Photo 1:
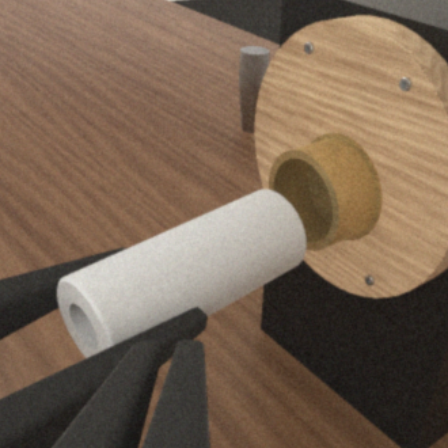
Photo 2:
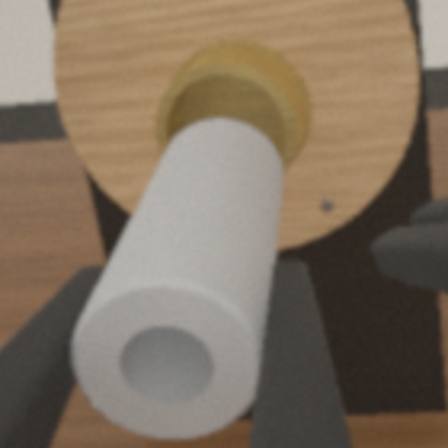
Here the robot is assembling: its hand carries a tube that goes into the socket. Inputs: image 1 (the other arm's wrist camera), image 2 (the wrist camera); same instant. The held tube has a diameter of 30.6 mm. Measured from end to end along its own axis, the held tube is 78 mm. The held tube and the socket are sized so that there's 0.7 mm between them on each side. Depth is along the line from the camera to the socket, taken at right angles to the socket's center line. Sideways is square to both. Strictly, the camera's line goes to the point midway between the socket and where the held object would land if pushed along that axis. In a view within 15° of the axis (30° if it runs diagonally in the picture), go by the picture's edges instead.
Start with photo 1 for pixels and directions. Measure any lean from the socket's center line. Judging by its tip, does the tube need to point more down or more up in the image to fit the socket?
down

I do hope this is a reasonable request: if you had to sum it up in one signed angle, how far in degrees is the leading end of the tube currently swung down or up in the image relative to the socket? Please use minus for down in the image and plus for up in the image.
+5°

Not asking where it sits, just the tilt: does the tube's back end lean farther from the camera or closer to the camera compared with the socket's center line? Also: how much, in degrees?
2 degrees closer

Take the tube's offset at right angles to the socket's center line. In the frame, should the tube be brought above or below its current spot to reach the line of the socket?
Above

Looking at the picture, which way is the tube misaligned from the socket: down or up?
Down

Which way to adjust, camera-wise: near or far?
Near.
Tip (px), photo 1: (275, 229)
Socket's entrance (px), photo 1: (301, 201)
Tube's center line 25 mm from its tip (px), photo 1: (222, 256)
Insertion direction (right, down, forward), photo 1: [0.77, -0.32, 0.56]
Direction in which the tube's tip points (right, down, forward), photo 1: [0.71, -0.39, 0.58]
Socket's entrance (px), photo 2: (226, 133)
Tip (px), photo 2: (222, 176)
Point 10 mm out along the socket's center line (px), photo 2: (218, 145)
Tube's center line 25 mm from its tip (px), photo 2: (210, 219)
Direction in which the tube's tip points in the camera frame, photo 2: [0.00, -0.36, 0.93]
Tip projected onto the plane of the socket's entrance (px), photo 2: (232, 159)
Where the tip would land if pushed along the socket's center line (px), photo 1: (300, 219)

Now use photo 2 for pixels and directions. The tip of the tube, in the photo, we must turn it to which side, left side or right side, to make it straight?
right

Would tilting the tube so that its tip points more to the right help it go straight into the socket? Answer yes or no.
yes

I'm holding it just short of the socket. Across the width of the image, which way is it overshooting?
To the right.

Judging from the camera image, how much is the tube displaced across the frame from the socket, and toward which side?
5 mm toward the right
